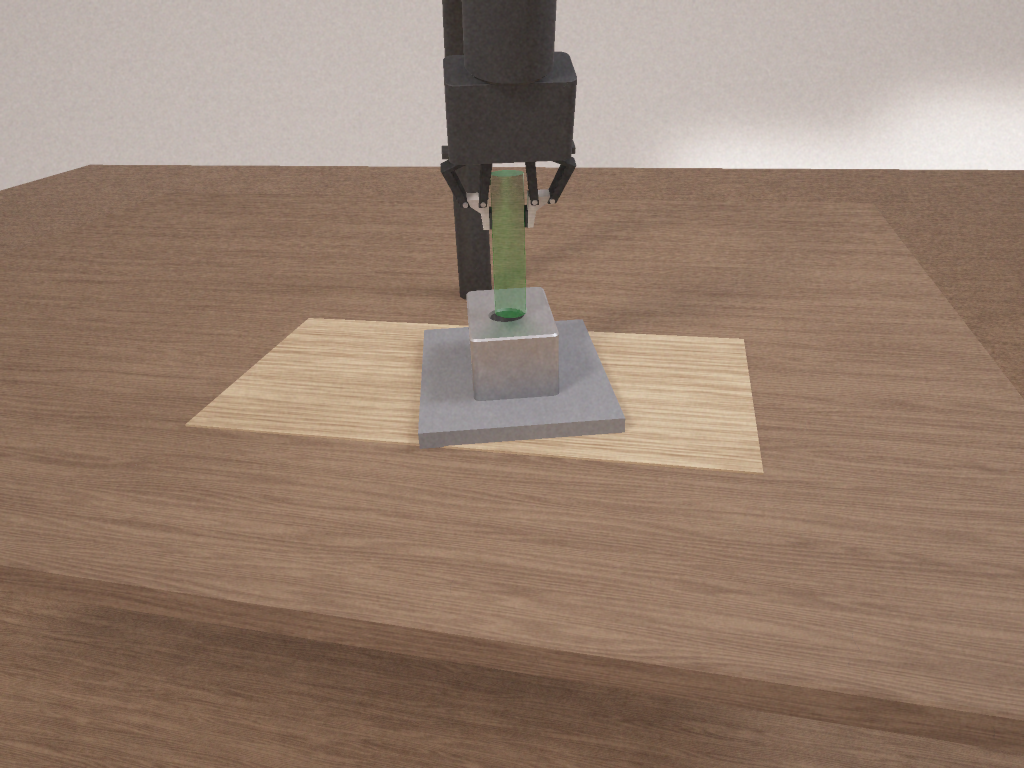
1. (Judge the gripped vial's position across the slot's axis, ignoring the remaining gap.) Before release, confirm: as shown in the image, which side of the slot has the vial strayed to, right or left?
Right

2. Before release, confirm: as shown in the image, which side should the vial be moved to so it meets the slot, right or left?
Left
